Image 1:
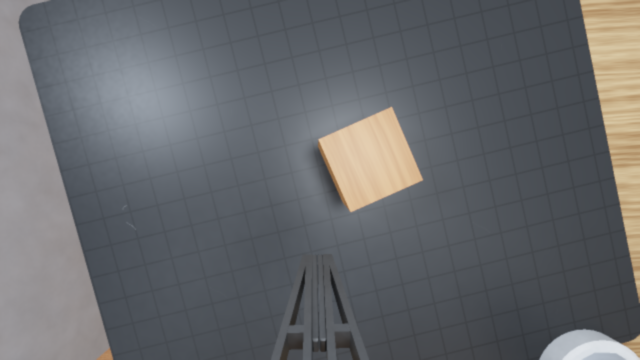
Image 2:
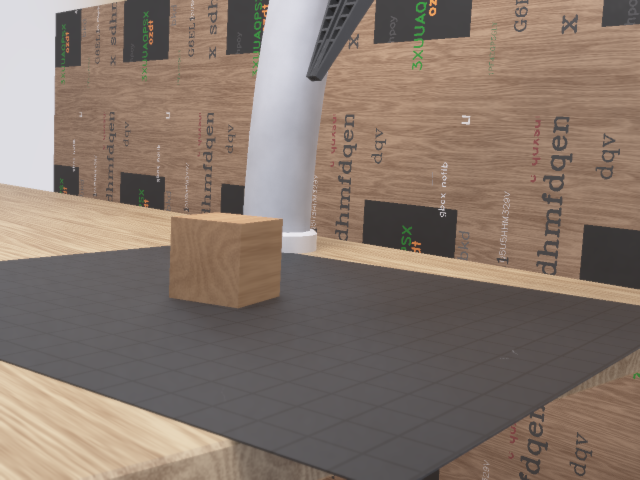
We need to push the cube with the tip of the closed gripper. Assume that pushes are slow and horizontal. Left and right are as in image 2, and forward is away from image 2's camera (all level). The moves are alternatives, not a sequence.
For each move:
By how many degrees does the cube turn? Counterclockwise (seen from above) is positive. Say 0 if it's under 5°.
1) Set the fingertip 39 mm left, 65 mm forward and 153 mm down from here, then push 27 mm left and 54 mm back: 17
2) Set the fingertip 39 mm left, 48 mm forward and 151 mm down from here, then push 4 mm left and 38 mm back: -22
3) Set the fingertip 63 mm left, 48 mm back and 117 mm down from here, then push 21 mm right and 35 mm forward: 33
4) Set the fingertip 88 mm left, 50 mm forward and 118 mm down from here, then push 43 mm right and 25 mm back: -39
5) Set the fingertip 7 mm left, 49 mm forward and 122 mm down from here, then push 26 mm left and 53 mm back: -31
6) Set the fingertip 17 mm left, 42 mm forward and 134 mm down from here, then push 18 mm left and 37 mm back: -22
